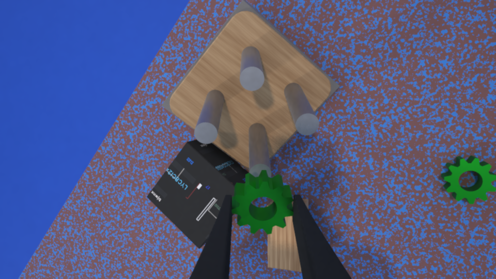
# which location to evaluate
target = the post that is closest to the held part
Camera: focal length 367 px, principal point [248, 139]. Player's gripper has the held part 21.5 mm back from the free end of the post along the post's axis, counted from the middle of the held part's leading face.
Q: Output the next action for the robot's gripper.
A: It's lined up and straight, so guide it straight on.
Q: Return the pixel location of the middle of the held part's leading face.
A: [261, 196]
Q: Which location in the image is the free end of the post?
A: [260, 173]
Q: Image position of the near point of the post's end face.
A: [259, 163]
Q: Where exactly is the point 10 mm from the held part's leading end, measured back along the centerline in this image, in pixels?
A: [262, 208]
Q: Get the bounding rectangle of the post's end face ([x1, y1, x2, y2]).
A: [249, 163, 271, 183]
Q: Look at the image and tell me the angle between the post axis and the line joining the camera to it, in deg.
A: 28°
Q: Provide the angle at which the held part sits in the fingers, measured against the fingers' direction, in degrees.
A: 0°
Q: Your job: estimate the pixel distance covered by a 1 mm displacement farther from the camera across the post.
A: 1.7
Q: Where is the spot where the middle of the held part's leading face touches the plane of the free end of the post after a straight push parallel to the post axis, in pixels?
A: [260, 173]
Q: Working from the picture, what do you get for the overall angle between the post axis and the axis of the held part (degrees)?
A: 0°
